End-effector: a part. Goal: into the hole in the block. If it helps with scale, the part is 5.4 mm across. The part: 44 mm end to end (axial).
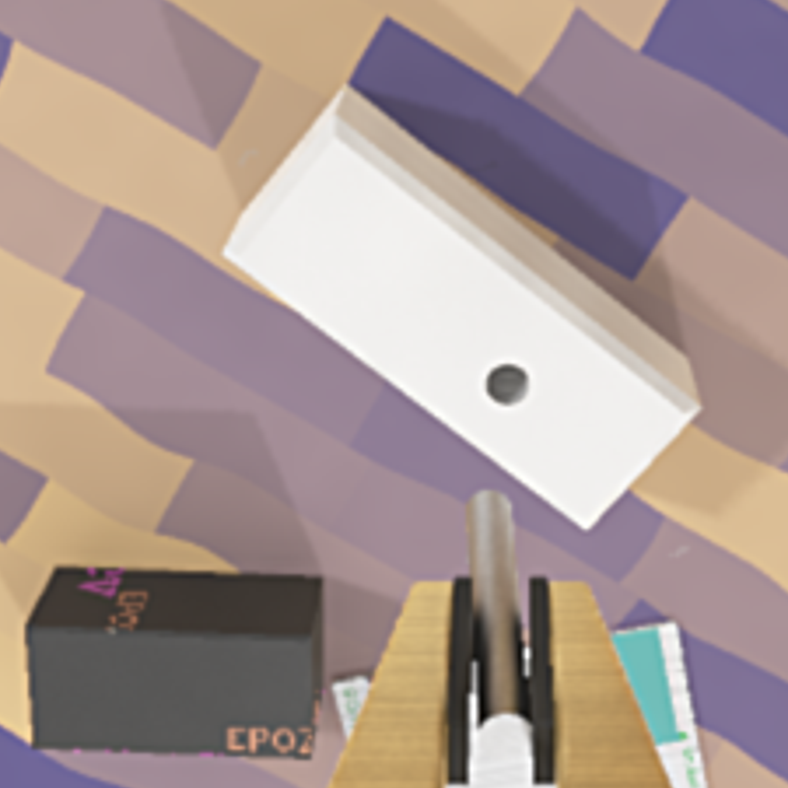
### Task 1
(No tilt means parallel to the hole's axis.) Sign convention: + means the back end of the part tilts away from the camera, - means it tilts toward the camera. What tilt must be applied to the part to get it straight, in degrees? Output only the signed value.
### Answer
-5

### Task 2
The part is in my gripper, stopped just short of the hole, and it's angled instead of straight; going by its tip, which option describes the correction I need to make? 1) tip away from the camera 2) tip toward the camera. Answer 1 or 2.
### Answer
1

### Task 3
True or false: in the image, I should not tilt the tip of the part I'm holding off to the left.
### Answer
True

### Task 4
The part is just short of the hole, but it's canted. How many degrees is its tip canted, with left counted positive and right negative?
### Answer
+3°

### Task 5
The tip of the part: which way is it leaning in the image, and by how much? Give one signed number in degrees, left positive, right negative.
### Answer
3°

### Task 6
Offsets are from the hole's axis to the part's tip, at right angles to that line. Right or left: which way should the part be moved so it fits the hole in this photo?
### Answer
right

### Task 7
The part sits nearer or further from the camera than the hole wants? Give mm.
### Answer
Further, 5.5 mm.

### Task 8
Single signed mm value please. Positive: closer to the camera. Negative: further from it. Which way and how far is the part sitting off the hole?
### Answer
-5.5
